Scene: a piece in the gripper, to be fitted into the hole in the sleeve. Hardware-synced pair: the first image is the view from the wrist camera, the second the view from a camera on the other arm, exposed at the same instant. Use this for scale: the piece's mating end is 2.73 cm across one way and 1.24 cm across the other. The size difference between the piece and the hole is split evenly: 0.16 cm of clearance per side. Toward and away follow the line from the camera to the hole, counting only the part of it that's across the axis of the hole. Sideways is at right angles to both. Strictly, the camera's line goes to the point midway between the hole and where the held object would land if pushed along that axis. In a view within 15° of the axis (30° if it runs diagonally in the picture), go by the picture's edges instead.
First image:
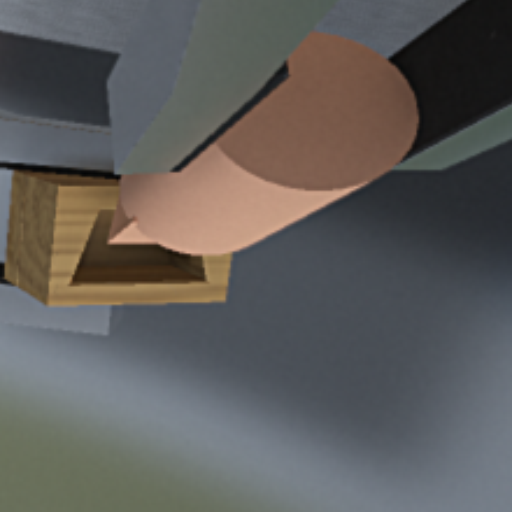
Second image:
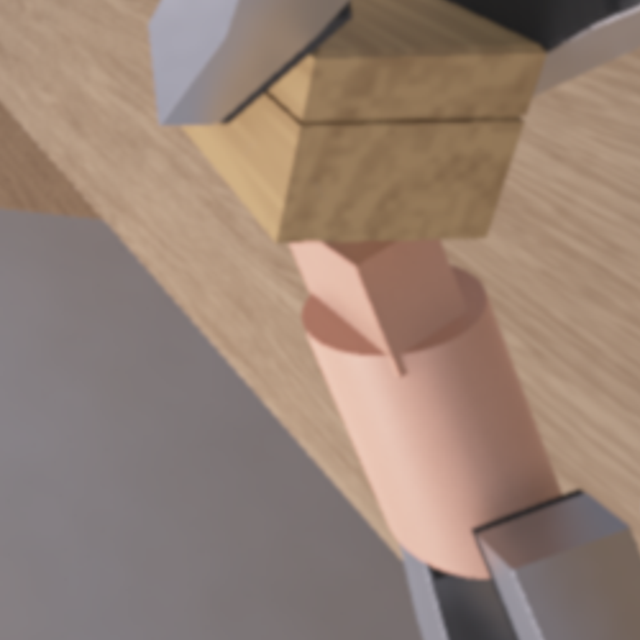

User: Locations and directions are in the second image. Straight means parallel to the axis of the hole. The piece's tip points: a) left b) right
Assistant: a
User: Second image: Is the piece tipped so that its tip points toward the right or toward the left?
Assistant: Its tip points toward the left.
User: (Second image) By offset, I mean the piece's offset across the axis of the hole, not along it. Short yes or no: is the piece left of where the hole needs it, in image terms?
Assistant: No
